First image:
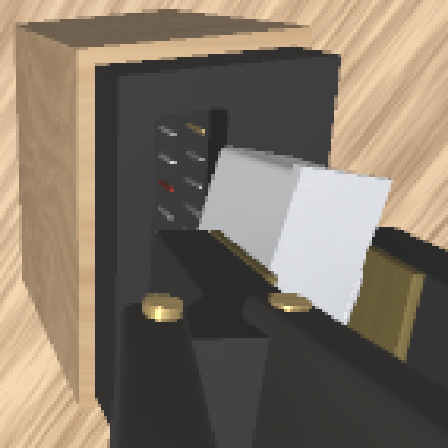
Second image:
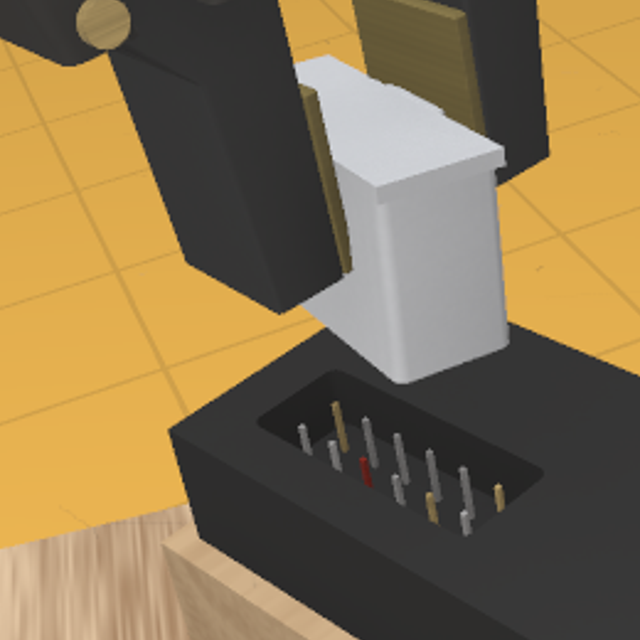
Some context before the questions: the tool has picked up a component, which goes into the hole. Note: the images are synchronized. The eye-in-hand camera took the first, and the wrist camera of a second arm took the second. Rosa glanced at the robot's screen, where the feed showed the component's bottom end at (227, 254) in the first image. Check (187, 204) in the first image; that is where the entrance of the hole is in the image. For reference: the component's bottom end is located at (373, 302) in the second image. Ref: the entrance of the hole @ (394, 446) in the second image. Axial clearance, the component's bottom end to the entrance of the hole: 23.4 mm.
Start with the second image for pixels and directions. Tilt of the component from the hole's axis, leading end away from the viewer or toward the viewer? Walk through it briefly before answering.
If it were straight, the component would be seen about 58° from end-on
It's seen about 63° from end-on
Its rear end leans 63 - 58 = 5° away from the viewer, so its leading end points toward the viewer
Final answer: Toward
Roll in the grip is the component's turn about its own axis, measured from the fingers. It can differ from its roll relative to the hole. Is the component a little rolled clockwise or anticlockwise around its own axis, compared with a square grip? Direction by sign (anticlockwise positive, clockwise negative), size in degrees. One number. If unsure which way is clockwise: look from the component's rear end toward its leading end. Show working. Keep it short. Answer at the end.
Across its leading end, its midline runs from (318, 321) to (426, 284)
Square in the fingers, that would run from (323, 325) to (420, 281)
So it's rolled about 10° clockwise
Final answer: -10
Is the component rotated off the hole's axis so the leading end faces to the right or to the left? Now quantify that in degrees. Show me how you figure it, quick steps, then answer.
Leading end at (373, 302)
20 mm back along its center line: (353, 144)
If it were straight, that would be at (343, 152)
The difference has a component of 11.1 px to the right
At about 9.0 px/mm, that's 11.1 / 9.0 = 1.2 mm
Its rear end leans asin(1.2 / 20) = 3° that way, so its leading end points to the left
Final answer: Left, 3°
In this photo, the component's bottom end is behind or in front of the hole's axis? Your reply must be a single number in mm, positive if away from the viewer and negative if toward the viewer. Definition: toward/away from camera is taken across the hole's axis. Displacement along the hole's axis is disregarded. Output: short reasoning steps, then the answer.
The second image: leading end at (373, 302), hole at (394, 446)
The first image: leading end at (227, 254), hole at (187, 204)
Let g be the gap along the axis, d the offset away from the second image's camera, and s the offset to the right in the second image
s ≈ 0.8 mm
In the second image it looks 16.9 mm out along the axis: 0.8 g + 0.6 d = 16.9
In the first image it looks 2.9 mm across the axis (down is positive): -1.0 d - 0.07 s = 2.9
Solving: g = 23.3 mm, d = -3.0 mm
Final answer: -3.0
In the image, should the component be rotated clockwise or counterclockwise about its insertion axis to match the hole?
counterclockwise
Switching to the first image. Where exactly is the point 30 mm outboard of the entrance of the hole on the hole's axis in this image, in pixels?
(250, 252)
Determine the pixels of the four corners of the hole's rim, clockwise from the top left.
(155, 114), (229, 107), (218, 286), (150, 292)
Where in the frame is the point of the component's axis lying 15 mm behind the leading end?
(273, 281)
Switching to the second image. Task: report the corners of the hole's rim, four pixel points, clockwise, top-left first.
(251, 422), (334, 367), (549, 472), (464, 539)
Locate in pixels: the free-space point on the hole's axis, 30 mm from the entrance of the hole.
(354, 244)
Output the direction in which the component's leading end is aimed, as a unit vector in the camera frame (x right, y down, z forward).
[0.09, 0.88, 0.46]
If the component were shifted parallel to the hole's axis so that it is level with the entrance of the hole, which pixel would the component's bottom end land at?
(403, 458)
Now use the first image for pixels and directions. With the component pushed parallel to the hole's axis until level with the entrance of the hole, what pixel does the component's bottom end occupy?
(182, 217)
